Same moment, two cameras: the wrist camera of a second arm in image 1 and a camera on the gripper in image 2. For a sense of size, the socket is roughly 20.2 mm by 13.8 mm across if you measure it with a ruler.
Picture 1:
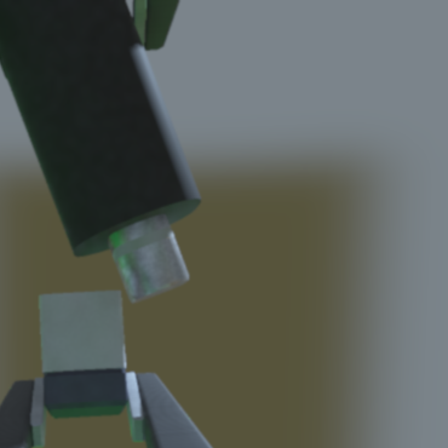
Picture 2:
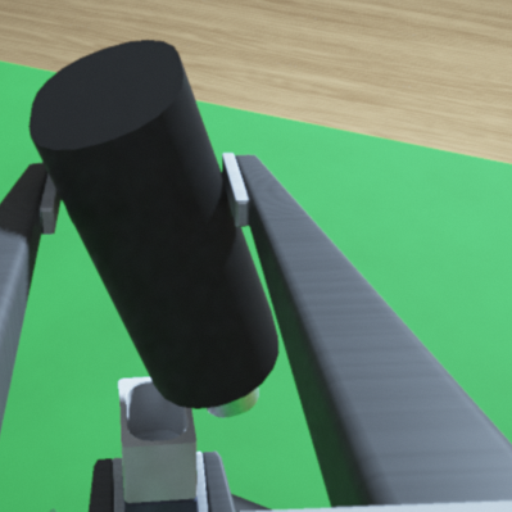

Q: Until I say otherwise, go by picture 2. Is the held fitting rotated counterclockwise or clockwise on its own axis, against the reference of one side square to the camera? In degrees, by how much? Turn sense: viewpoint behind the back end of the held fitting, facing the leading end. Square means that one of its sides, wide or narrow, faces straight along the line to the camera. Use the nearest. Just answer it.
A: Clockwise, 10°
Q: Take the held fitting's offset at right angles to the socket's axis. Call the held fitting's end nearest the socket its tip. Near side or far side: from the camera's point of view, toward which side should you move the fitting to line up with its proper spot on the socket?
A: Near side
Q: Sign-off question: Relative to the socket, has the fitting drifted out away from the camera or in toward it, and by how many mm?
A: Out away from the camera, 5.6 mm
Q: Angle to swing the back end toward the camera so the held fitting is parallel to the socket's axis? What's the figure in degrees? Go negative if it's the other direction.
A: -11
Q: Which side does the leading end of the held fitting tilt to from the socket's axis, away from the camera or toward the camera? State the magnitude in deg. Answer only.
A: Away, 11°
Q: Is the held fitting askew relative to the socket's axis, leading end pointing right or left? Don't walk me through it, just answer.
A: Right
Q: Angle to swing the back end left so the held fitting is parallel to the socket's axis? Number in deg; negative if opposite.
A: -17
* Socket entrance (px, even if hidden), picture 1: (80, 305)
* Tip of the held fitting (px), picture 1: (159, 292)
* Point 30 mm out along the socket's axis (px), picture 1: (73, 178)
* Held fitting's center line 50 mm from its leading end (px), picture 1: (82, 87)
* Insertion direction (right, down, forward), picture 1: [0.06, 0.99, -0.16]
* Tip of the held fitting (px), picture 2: (229, 383)
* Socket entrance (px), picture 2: (155, 409)
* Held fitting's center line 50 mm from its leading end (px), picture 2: (164, 231)
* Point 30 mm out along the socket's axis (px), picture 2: (151, 301)
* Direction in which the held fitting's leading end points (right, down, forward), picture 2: [0.33, 0.80, 0.50]
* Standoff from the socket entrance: 3.1 mm
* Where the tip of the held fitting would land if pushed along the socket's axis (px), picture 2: (229, 393)
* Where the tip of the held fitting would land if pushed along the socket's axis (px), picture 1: (160, 305)
